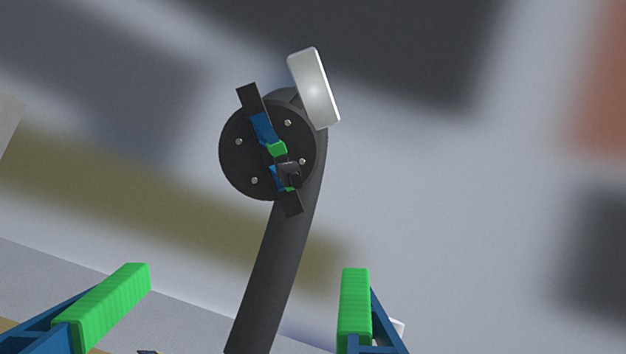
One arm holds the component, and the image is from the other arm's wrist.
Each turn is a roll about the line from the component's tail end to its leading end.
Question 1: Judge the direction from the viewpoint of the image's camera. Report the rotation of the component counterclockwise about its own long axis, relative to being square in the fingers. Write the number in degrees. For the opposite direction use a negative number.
-11

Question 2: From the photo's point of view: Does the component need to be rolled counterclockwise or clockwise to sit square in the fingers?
counterclockwise

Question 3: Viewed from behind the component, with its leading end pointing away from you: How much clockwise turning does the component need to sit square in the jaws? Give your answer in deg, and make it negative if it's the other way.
11

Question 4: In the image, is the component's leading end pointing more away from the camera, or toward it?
toward
